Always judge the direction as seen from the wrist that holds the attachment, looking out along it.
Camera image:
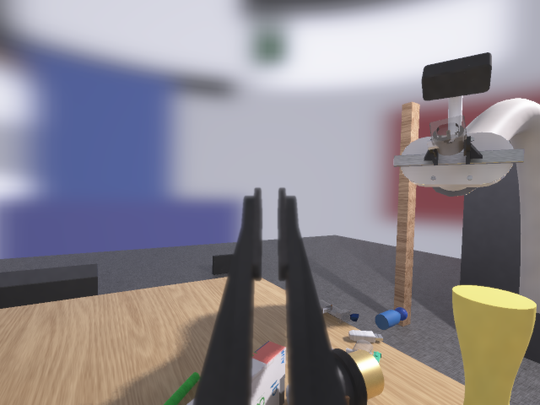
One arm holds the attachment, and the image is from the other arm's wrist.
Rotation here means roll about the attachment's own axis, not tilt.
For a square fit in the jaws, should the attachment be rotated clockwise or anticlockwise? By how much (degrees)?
anticlockwise, 8 degrees
